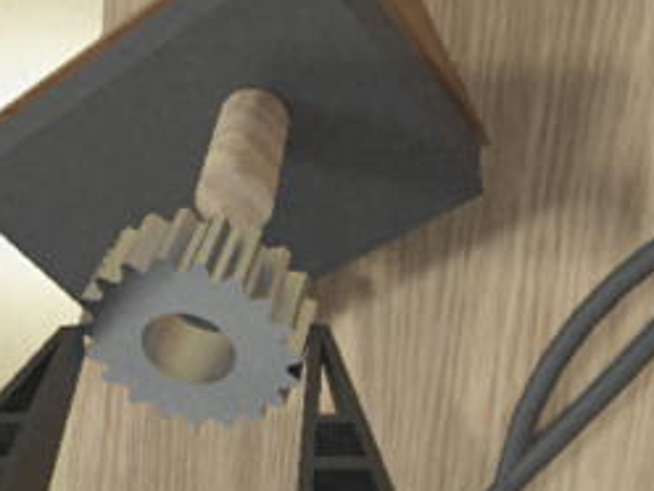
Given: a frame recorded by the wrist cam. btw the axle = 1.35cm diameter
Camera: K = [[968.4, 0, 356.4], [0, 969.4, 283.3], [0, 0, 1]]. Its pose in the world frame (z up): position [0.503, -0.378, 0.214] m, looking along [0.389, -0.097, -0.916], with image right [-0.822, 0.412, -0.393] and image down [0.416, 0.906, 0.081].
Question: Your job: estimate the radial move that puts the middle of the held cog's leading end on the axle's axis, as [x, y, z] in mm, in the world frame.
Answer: [-0.2, 0.0, 0.0]
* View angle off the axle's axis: 36 degrees
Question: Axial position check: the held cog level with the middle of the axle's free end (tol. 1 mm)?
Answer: No
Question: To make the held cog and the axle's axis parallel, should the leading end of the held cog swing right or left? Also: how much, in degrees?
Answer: 6 degrees left
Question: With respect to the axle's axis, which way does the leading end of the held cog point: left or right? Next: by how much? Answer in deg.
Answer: 6 degrees right
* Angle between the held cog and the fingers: 9 degrees
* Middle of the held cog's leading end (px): (210, 298)
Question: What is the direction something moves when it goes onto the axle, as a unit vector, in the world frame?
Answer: [0.00, -0.63, -0.77]
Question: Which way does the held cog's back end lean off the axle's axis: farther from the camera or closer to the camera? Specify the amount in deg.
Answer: 2 degrees farther
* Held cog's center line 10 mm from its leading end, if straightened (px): (199, 342)
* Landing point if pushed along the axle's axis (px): (233, 203)
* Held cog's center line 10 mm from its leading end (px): (191, 342)
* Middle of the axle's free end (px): (234, 202)
